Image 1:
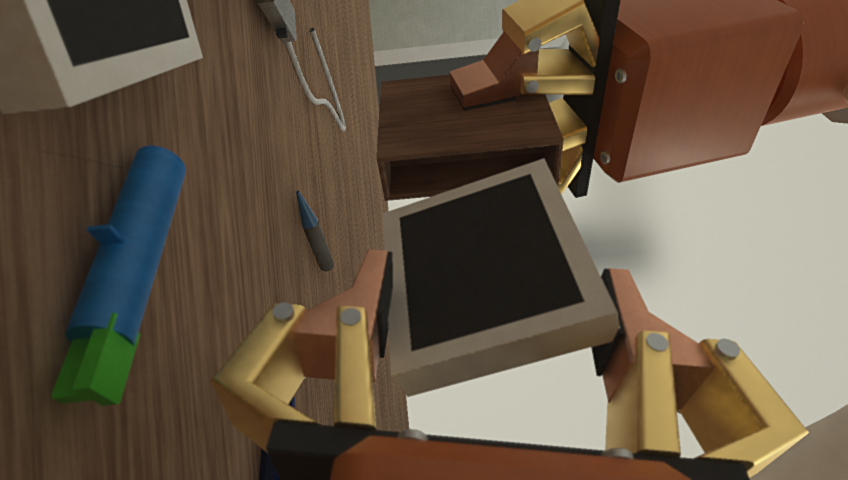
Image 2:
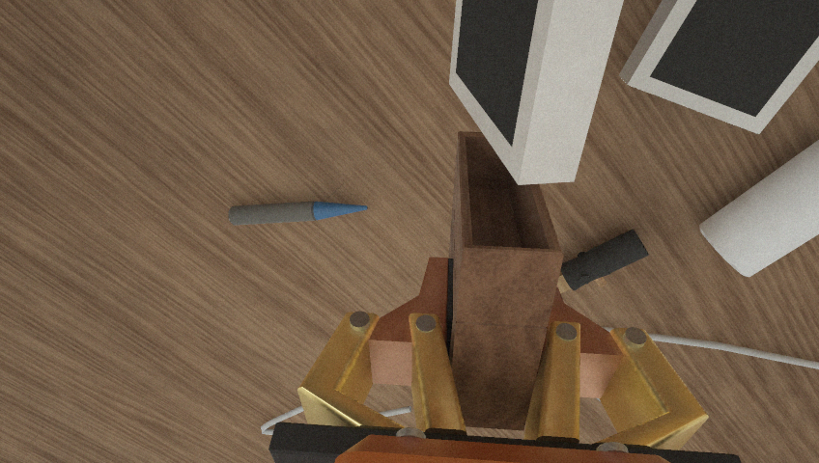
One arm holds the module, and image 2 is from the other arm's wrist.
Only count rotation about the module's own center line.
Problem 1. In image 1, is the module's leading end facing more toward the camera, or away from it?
away
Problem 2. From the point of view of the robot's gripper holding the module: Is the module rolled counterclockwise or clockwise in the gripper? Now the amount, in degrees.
counterclockwise, 22°
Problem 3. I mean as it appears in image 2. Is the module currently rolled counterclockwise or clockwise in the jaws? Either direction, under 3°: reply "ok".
counterclockwise
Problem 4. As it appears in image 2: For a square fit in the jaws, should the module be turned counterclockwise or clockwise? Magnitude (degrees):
clockwise, 22°
